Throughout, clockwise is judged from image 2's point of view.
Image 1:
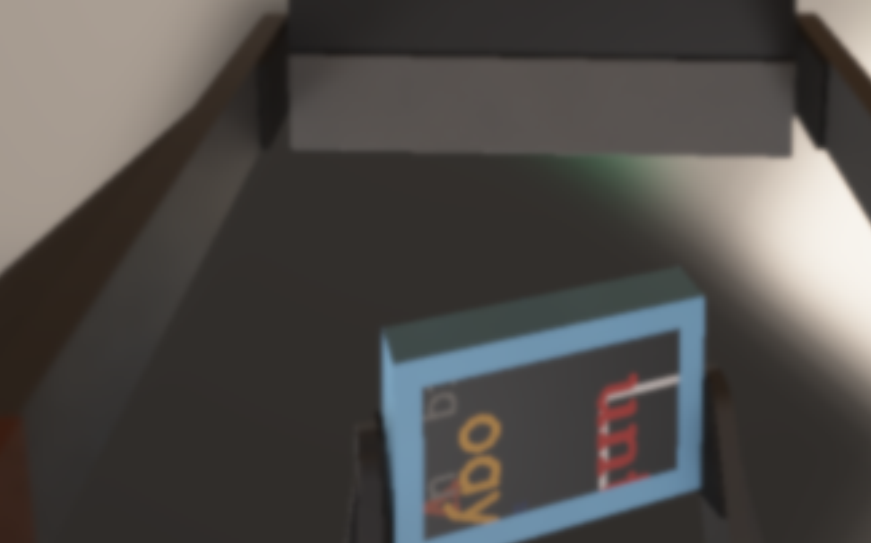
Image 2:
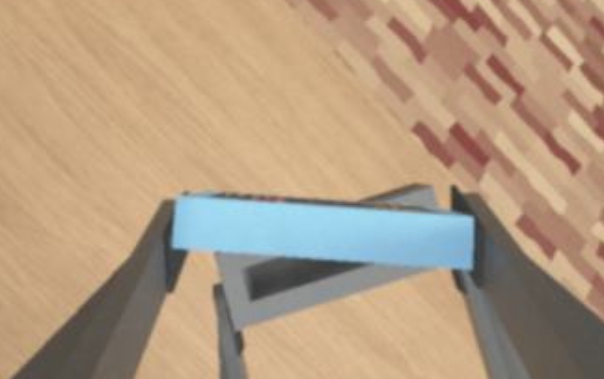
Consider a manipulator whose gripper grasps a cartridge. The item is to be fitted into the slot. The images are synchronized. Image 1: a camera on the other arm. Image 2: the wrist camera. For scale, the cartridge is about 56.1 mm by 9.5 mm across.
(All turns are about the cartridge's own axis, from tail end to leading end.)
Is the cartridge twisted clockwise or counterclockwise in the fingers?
Clockwise
